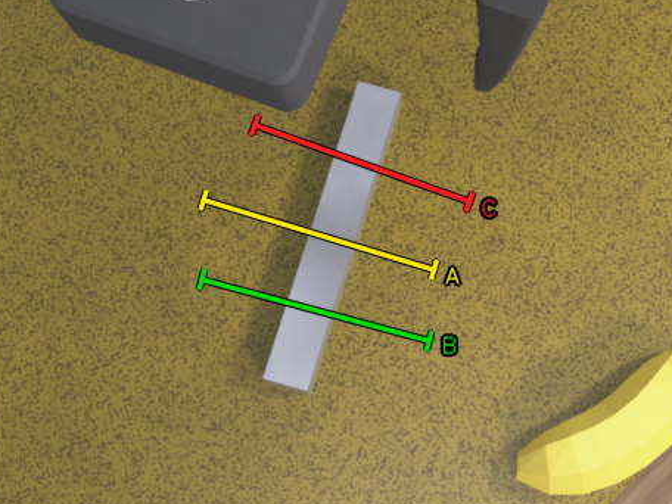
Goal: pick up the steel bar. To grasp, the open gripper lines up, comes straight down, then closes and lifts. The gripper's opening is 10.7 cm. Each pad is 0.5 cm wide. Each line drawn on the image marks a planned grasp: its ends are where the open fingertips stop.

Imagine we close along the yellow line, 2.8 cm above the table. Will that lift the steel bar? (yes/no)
no
